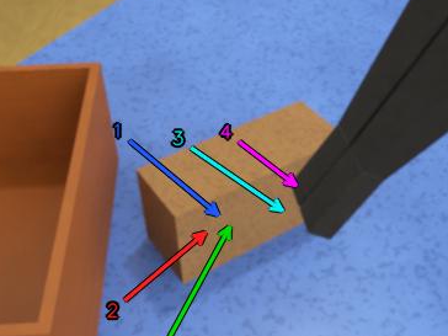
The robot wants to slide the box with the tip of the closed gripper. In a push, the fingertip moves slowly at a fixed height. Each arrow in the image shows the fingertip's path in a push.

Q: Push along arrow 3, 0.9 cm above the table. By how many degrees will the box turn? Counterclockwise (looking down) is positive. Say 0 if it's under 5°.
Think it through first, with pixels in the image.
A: The push goes from (192, 148) to (281, 210).
In the image, it goes mostly right.
The center of mass is at (244, 188). Projected to the push's height, it's at (244, 207).
The push's line passes above the center of mass.
Pushing right, above the center of mass, turns it clockwise.
Answer: -47
